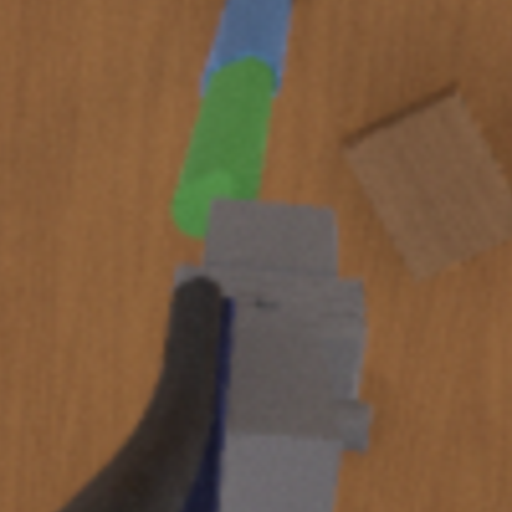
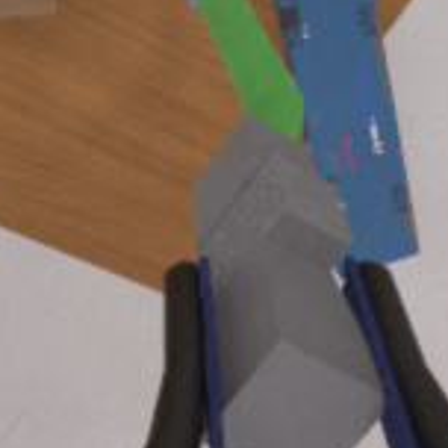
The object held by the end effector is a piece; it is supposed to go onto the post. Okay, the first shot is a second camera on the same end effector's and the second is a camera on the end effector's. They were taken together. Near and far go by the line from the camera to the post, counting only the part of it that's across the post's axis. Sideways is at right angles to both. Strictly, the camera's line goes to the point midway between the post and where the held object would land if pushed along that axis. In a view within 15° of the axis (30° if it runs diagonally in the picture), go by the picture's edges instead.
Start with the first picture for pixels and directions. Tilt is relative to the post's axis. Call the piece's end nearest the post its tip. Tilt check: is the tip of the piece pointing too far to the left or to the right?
left
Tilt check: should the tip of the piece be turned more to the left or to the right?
right
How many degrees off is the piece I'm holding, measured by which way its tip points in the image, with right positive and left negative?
-3°
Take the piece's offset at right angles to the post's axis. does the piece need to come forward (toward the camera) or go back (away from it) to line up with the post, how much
forward, 1.9 mm
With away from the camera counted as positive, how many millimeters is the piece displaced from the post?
1.9 mm
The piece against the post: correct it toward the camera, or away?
toward the camera
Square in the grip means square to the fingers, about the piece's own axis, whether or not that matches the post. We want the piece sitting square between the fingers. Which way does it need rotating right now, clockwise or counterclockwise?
It needs rotating counterclockwise, by 32°.
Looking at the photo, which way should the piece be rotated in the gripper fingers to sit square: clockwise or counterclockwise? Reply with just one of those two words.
counterclockwise
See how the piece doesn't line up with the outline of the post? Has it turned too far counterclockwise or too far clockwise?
clockwise
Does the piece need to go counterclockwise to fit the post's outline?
Yes
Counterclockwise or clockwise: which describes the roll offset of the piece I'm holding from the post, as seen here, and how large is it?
Clockwise, 32°.
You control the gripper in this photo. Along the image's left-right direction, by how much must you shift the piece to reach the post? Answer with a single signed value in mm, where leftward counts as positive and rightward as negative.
+8.8 mm
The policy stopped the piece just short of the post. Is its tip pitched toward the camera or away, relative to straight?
Its tip is pitched toward the camera.
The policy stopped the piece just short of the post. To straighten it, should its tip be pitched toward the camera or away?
Its tip should be pitched away from the camera.
